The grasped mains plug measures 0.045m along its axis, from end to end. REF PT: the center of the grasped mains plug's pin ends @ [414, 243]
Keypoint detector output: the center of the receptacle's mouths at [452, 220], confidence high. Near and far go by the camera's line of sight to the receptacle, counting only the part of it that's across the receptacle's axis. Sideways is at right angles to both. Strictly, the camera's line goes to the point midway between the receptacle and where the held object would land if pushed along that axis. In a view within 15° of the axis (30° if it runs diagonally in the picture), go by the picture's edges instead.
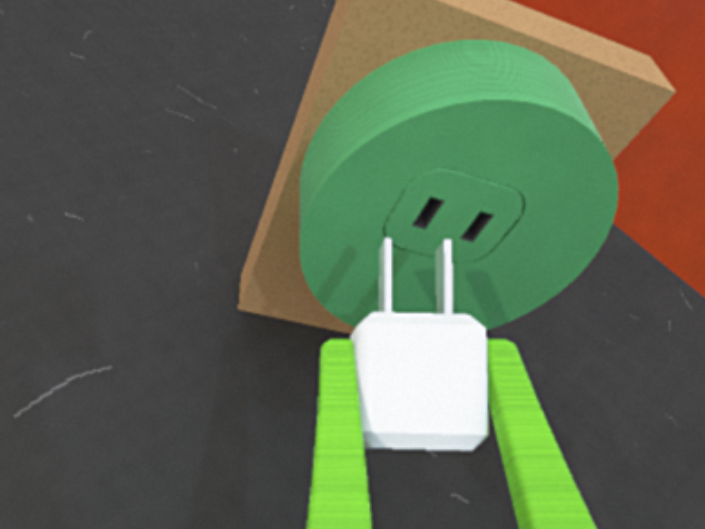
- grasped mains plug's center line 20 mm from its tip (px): [414, 332]
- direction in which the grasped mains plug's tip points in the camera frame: [0.03, -0.99, 0.13]
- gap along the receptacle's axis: 9.1 mm
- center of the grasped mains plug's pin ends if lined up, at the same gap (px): [459, 247]
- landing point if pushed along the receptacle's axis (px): [409, 216]
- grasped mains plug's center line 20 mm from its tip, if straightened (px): [426, 312]
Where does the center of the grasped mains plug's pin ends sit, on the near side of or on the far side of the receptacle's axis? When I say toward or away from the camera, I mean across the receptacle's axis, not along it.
near side
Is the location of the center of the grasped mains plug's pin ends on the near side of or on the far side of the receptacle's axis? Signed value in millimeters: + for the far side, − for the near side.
-4.8
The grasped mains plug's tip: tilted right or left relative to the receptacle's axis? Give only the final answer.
right
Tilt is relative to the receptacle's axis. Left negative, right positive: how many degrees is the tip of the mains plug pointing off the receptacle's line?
10°
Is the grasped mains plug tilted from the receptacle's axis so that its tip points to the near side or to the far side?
near side
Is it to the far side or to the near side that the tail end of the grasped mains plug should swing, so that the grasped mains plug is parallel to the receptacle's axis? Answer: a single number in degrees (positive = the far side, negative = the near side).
-24
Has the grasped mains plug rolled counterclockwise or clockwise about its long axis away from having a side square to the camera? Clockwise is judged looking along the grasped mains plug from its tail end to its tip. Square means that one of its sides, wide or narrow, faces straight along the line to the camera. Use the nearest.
clockwise
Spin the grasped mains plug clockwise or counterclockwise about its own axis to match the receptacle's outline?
clockwise
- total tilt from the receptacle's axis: 26°
